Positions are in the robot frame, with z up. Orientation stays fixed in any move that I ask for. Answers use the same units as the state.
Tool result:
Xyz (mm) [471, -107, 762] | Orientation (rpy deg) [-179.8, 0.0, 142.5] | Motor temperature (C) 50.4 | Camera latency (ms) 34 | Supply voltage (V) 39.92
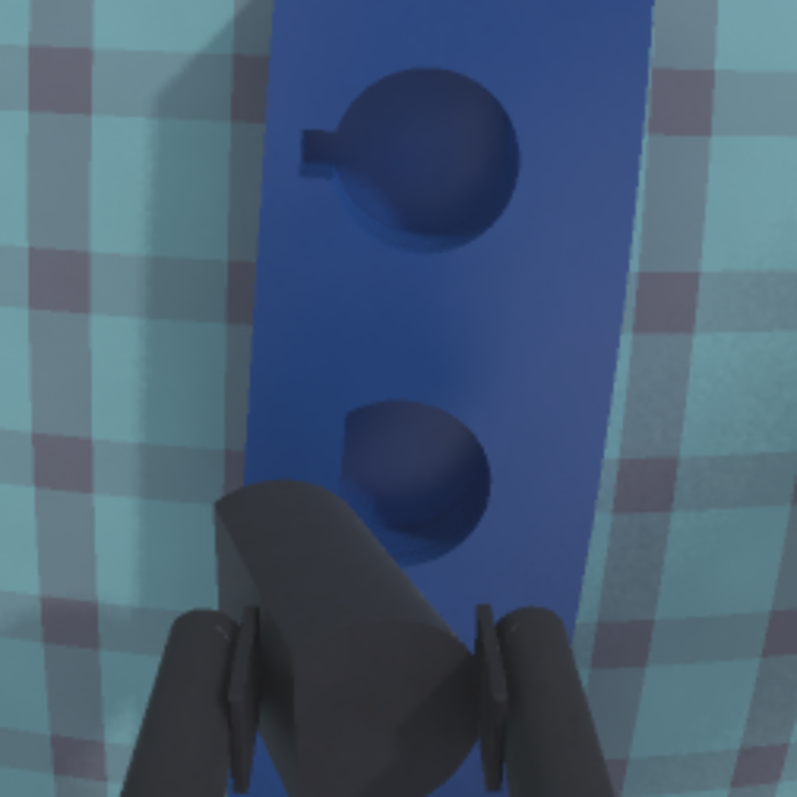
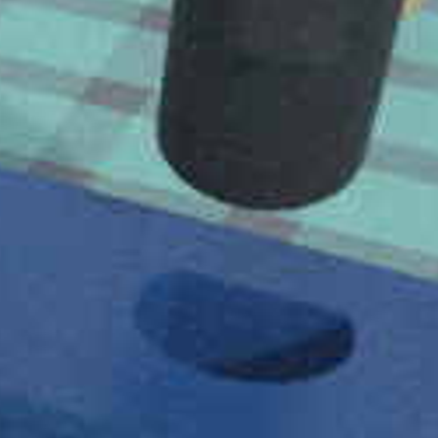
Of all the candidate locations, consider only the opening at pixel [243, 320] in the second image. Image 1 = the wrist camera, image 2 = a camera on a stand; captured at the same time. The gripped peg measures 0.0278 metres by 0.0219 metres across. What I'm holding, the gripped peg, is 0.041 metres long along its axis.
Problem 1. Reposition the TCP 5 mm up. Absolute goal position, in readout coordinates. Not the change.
[471, -107, 767]
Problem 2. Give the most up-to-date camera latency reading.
34 ms
